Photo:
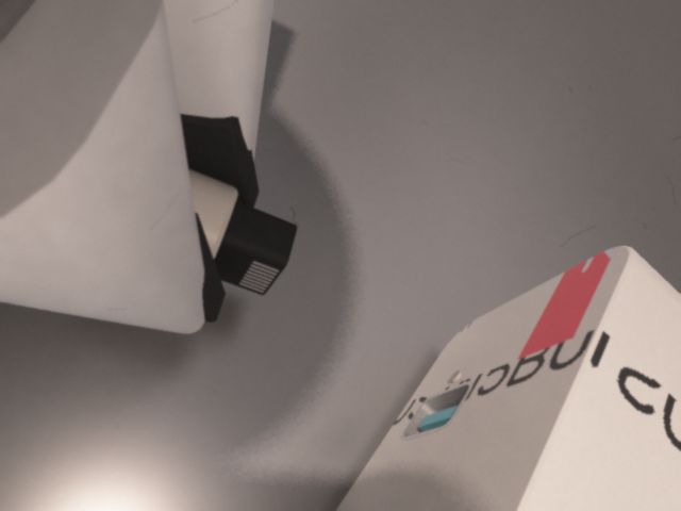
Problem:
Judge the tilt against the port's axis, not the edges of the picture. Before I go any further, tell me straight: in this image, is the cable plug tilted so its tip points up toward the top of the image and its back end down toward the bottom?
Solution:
Yes

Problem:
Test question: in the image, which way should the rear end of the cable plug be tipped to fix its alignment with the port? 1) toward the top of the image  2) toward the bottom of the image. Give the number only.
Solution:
1

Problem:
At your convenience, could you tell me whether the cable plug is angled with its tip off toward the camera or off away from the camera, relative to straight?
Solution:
Away

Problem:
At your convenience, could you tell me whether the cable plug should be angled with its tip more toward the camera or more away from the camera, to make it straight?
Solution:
Toward

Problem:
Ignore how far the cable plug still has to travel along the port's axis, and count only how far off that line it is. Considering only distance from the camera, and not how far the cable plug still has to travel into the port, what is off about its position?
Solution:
It is too far from the camera
